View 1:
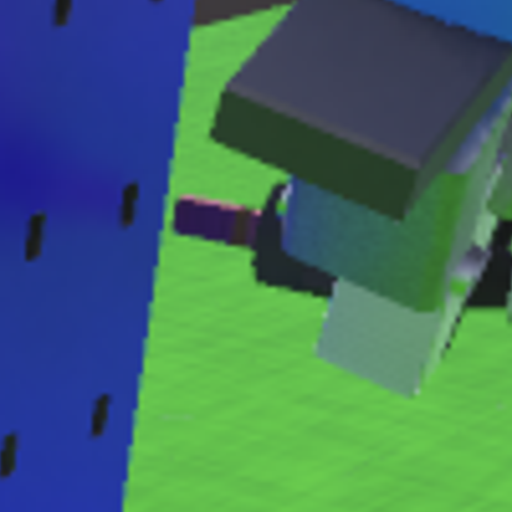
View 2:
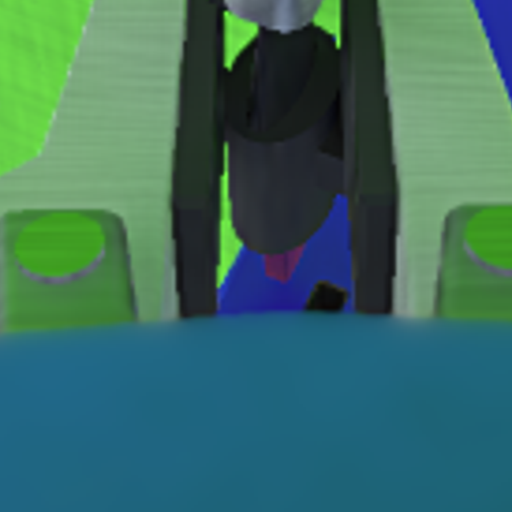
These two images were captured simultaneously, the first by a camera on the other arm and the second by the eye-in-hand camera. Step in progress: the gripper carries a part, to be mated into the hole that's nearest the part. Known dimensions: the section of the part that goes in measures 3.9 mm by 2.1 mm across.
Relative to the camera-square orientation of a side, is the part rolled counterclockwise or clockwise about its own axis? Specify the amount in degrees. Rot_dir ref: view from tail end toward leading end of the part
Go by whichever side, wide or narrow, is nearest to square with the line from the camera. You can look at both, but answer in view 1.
Can't tell exactly from this view: somewhere between 24° clockwise and 39° counterclockwise. I'd look again from closer, or from another side.

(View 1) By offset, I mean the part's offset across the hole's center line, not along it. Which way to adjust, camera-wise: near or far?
Near.

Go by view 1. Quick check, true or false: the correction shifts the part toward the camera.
True

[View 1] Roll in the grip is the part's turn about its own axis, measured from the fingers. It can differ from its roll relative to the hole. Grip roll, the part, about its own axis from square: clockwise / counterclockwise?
clockwise

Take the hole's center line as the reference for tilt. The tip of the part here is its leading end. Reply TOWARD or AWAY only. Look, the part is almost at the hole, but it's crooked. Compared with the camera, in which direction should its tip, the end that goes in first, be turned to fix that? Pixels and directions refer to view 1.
AWAY

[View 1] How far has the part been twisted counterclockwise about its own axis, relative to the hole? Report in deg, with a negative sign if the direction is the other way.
0
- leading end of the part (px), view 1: [177, 213]
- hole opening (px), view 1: [128, 204]
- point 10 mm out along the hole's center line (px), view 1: [214, 223]
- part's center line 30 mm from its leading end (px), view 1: [457, 271]
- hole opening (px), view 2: [323, 308]
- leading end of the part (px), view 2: [284, 260]
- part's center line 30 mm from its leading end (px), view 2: [282, 42]
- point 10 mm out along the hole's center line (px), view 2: [330, 252]
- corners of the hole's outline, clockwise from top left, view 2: [319, 280], [348, 292], [327, 337], [298, 325]
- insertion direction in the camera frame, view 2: [-0.05, 0.65, 0.76]
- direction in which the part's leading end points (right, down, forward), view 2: [-0.01, 0.67, 0.74]
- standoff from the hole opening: 4 mm
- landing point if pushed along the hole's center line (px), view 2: [283, 280]
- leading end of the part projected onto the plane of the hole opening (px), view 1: [147, 207]

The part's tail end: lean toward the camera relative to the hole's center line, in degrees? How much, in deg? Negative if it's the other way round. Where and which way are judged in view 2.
-2

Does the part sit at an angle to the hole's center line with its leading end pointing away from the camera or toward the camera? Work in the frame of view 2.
toward
